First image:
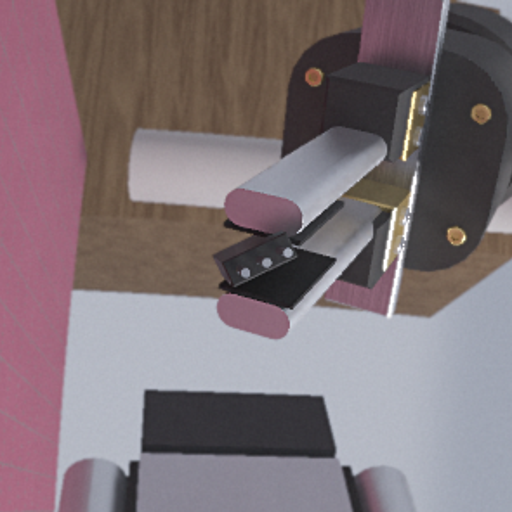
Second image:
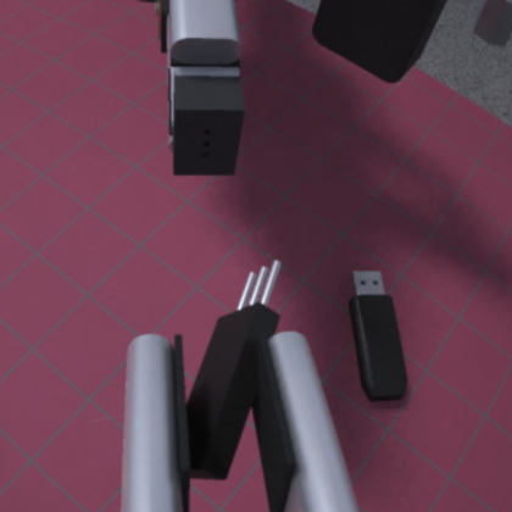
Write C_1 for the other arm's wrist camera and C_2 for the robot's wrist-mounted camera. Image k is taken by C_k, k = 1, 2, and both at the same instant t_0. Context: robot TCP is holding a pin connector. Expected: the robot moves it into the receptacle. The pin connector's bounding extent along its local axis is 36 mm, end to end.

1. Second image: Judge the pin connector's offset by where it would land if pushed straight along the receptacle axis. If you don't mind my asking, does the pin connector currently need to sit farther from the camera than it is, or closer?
farther
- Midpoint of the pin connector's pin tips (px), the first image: (266, 262)
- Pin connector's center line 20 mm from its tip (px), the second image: (227, 375)
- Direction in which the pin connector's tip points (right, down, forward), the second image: [0.33, -0.86, 0.39]
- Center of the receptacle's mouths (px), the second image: (206, 144)
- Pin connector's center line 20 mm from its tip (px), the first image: (252, 256)
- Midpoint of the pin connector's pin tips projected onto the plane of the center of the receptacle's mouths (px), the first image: (293, 388)
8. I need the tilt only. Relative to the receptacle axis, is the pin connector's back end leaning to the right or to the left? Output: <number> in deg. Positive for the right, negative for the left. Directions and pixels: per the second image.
-22
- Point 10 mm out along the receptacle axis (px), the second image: (209, 182)
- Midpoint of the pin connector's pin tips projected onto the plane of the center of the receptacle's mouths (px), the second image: (246, 123)
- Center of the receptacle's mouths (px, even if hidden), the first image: (230, 439)
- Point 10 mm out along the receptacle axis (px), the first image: (226, 391)
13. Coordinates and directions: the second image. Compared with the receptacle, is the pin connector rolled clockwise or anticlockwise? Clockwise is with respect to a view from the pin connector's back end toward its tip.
Clockwise
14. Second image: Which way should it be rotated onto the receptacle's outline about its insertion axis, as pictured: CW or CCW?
CCW
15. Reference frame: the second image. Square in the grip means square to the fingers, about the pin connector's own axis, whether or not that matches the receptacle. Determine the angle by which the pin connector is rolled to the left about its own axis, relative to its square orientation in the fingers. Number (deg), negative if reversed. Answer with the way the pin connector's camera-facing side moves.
-29
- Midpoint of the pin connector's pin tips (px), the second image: (264, 269)
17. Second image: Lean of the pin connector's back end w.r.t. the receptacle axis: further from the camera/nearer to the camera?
Nearer
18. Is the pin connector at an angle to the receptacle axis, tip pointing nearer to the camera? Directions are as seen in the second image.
No
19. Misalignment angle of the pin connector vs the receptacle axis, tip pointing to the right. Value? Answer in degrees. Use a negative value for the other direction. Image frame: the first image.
5
